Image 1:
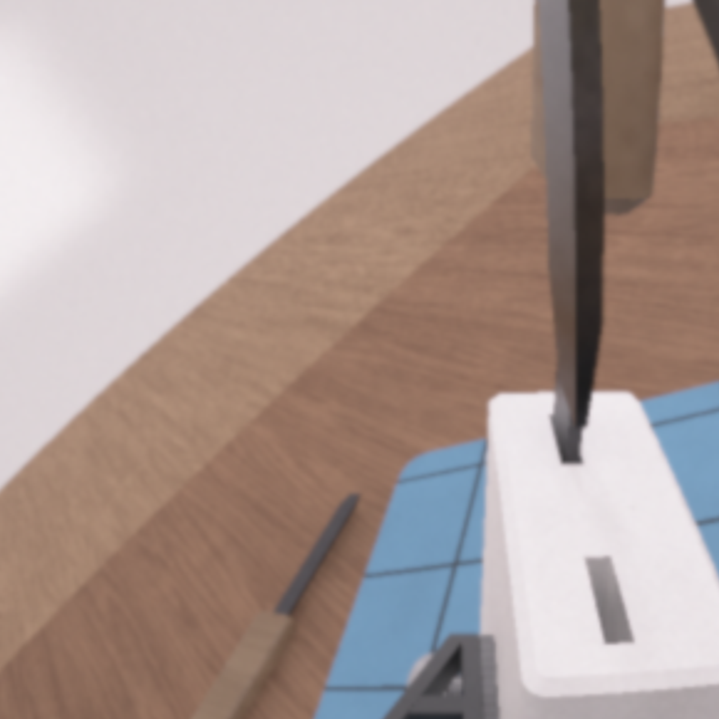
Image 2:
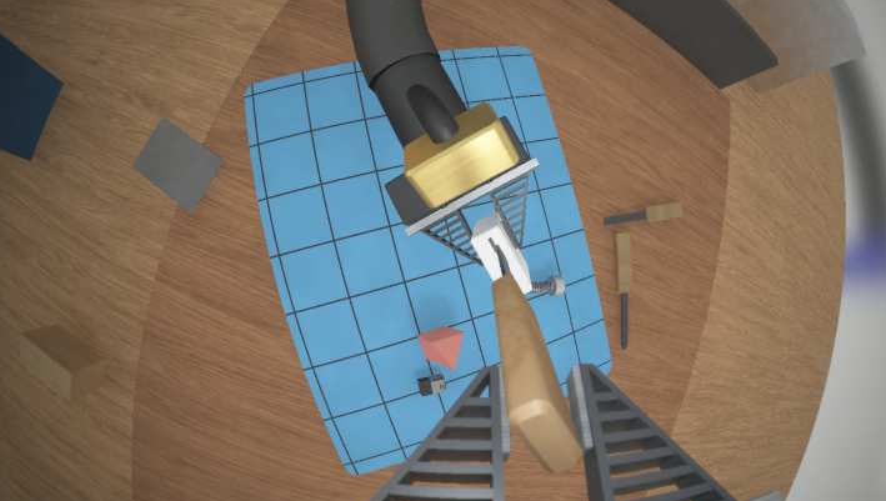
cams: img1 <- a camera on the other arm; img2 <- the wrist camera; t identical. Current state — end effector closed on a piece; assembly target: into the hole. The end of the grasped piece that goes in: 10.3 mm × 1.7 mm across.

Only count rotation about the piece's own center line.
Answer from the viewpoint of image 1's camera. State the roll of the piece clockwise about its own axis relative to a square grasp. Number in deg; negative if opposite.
-31
